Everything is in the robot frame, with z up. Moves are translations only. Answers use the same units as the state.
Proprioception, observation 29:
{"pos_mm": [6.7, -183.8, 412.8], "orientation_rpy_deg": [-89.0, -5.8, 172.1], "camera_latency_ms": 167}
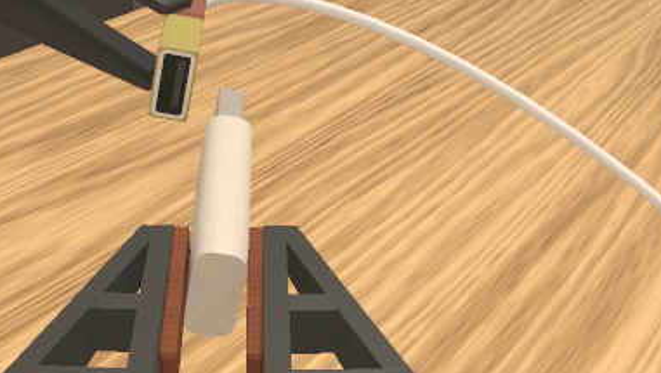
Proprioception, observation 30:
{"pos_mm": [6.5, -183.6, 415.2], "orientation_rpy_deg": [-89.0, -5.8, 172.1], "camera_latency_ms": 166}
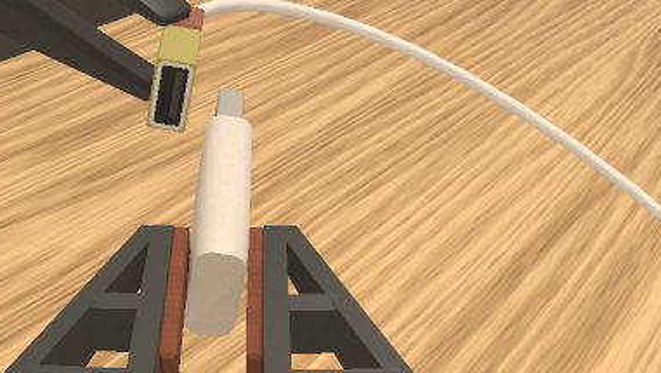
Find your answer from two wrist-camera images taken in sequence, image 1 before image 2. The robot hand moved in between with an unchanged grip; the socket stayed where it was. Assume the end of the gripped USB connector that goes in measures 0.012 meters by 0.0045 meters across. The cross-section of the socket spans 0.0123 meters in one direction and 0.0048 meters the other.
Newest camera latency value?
166 ms
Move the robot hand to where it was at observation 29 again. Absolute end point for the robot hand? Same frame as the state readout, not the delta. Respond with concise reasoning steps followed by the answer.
Now at [6.5, -183.6, 415.2]
Move by [0.2, -0.2, -2.4]
x: 6.5 + 0.2 = 6.7
y: -183.6 - 0.2 = -183.8
z: 415.2 - 2.4 = 412.8
Answer: [6.7, -183.8, 412.8]
